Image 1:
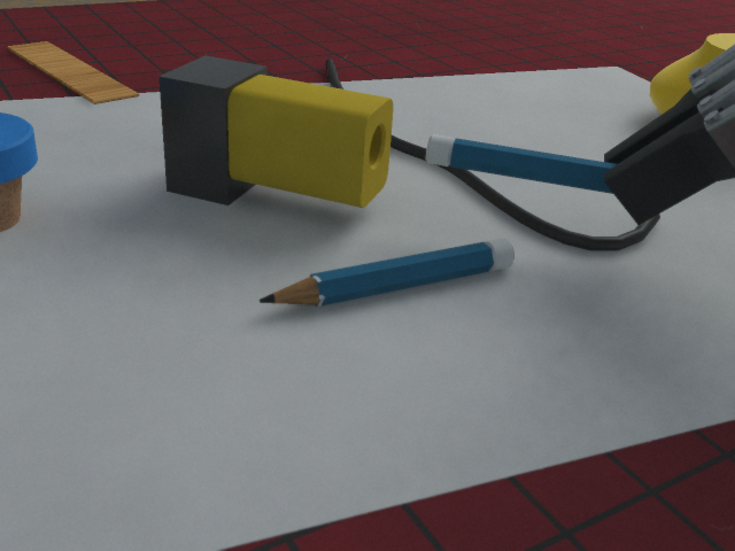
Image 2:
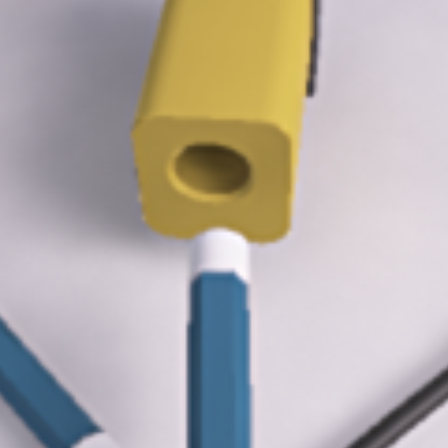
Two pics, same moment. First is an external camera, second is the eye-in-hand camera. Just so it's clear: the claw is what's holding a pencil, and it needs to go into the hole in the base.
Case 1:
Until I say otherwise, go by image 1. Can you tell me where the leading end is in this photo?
[428, 148]

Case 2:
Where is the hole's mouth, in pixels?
[377, 146]

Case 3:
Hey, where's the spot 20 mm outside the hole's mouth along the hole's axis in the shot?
[429, 156]

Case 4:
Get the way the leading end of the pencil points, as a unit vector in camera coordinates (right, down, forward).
[-0.97, -0.19, 0.17]

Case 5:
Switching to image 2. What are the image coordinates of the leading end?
[218, 244]

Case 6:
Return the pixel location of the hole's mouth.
[211, 173]

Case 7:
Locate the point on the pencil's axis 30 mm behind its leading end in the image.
[219, 388]

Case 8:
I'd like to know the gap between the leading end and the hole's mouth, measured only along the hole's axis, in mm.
18.3 mm

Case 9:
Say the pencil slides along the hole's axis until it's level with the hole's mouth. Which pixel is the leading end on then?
[229, 169]

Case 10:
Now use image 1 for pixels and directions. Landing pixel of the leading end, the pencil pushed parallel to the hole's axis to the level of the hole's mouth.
[381, 139]

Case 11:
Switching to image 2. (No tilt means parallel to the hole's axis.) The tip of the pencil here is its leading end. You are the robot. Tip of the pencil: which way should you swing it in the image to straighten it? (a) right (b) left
a

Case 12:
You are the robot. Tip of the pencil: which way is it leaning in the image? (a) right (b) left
b

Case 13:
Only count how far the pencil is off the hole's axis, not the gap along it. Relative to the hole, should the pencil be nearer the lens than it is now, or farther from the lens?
Farther

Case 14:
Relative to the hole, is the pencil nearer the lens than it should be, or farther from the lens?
Nearer
